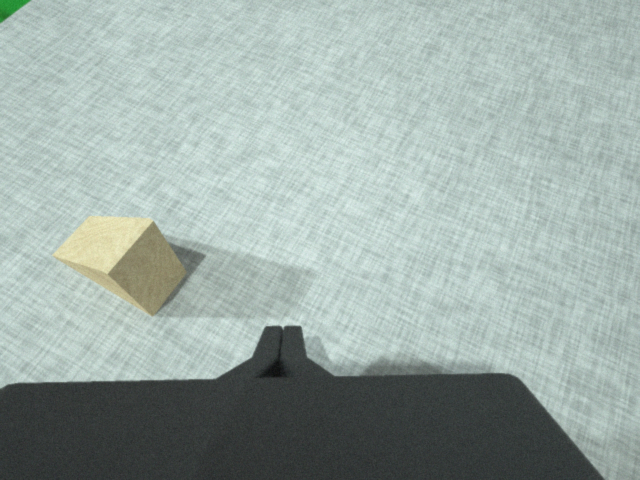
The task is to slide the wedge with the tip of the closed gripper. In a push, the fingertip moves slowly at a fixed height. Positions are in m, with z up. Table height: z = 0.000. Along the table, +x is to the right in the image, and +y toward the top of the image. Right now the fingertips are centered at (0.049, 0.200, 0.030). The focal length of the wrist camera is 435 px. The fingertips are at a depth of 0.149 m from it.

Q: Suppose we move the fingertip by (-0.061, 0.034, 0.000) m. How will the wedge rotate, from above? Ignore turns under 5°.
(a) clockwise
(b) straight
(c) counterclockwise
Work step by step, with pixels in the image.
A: The push goes from (283, 344) to (126, 254).
In the image, it goes mostly left.
The center of mass is at (121, 258). Projected to the push's height, it's at (106, 242).
The push's line passes through the center of mass.
Pushing left, through the center of mass, slides it with almost no turn.
Answer: b

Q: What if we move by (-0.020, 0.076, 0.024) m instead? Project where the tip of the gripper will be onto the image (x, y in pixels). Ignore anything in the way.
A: (234, 127)

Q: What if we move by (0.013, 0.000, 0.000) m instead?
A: (321, 344)

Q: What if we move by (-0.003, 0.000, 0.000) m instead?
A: (273, 344)

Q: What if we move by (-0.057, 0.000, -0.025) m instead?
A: (143, 360)
